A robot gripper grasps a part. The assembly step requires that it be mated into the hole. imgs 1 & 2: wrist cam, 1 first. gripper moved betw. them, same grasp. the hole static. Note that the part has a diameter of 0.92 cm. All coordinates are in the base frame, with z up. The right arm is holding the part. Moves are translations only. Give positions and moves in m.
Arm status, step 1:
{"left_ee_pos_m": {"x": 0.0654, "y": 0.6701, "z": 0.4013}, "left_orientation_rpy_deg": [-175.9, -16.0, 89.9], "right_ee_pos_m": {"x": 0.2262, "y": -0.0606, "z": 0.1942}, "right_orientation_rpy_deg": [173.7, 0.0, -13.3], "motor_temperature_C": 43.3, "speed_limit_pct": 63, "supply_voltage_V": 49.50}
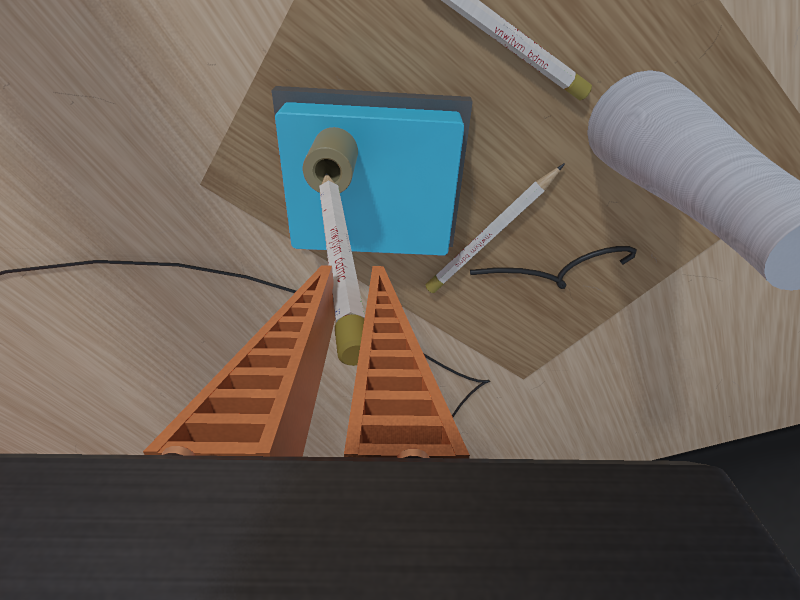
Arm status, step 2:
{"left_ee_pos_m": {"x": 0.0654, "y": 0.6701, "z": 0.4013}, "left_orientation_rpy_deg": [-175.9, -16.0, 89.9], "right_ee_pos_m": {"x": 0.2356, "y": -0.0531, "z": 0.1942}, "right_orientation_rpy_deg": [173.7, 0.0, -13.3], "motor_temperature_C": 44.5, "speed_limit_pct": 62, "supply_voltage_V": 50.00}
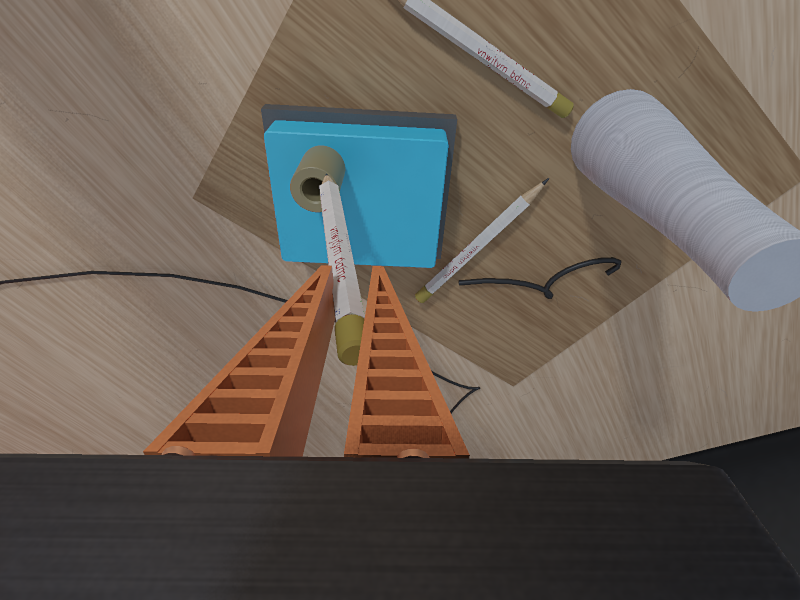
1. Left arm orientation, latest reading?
[-175.9, -16.0, 89.9]
